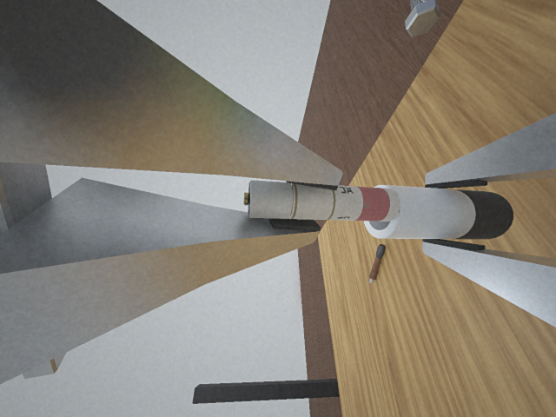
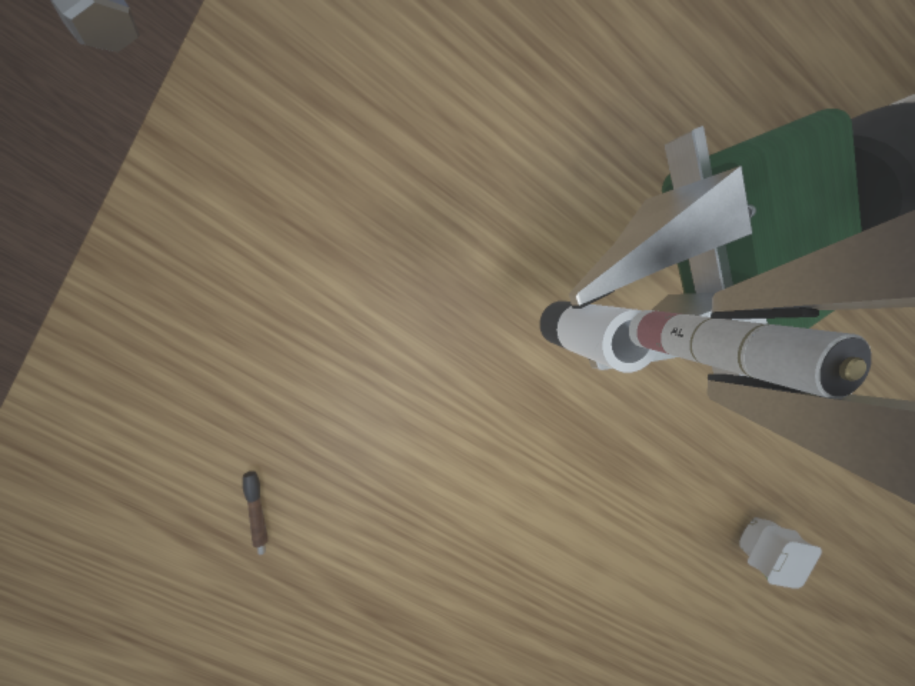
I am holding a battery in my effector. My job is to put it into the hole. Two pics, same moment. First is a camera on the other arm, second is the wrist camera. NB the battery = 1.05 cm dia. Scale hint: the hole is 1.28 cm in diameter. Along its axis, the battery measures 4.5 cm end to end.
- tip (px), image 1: (388, 205)
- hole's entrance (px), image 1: (378, 211)
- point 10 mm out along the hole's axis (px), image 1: (351, 210)
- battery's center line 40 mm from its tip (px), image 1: (263, 199)
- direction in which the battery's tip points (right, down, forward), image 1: [0.98, 0.04, 0.18]
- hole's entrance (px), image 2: (631, 341)
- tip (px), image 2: (644, 328)
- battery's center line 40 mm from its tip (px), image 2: (815, 361)
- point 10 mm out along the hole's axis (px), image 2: (658, 348)
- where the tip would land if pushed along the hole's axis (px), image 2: (644, 328)
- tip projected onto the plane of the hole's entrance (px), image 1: (388, 205)
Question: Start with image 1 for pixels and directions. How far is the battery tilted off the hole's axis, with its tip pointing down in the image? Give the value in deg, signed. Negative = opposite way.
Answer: 0.0
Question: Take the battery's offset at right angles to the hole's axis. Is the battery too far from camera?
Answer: No
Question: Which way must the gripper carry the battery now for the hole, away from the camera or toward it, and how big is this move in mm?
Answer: Away from the camera, 5 mm.
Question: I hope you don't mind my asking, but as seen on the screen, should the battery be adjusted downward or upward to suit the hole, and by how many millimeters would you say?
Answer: Downward, 2 mm
